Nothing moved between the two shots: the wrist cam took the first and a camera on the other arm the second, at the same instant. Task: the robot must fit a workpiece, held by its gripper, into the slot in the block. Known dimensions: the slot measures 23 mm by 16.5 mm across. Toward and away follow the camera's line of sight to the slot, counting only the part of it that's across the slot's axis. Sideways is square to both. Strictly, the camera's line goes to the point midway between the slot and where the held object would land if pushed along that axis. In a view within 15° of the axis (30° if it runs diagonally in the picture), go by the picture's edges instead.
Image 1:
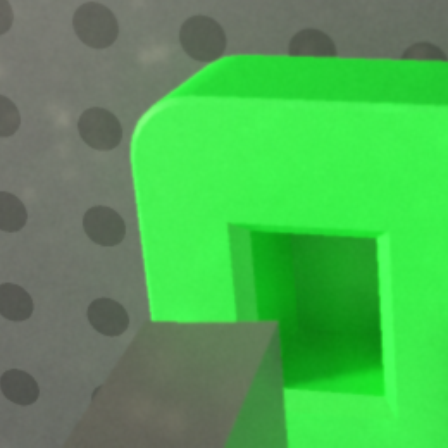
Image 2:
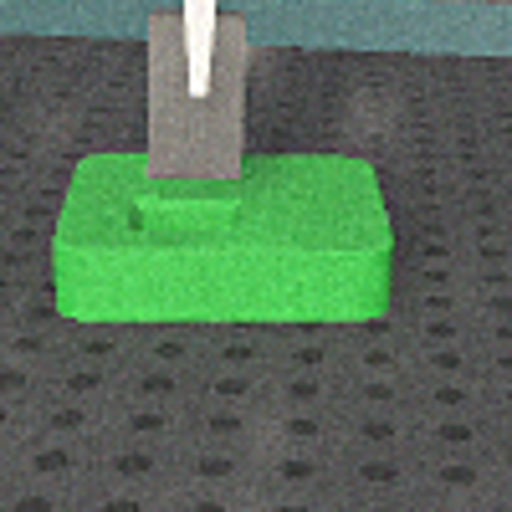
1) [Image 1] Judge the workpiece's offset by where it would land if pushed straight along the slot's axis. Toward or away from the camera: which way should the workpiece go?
Toward the camera

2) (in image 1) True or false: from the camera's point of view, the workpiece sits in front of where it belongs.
False

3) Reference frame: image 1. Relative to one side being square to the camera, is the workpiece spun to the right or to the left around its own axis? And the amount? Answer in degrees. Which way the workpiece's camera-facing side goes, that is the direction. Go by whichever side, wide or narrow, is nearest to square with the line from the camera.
Left, 26°

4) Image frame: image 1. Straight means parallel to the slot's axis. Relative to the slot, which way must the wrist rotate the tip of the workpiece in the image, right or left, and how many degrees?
Right, 5 degrees

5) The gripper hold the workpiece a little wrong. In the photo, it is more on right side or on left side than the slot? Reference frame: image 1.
Left side
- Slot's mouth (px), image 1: [313, 323]
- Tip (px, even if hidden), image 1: [221, 400]
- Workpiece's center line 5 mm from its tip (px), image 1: [208, 428]
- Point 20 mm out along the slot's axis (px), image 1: [255, 426]
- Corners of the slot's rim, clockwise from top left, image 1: [243, 237], [373, 245], [381, 406], [258, 396]
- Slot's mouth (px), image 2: [186, 213]
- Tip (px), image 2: [195, 172]
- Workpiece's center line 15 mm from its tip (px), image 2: [196, 109]
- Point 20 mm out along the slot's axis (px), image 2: [187, 135]
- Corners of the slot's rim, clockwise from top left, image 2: [140, 201], [234, 202], [233, 227], [135, 226]
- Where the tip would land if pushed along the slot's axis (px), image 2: [194, 224]
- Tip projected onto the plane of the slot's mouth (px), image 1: [263, 334]
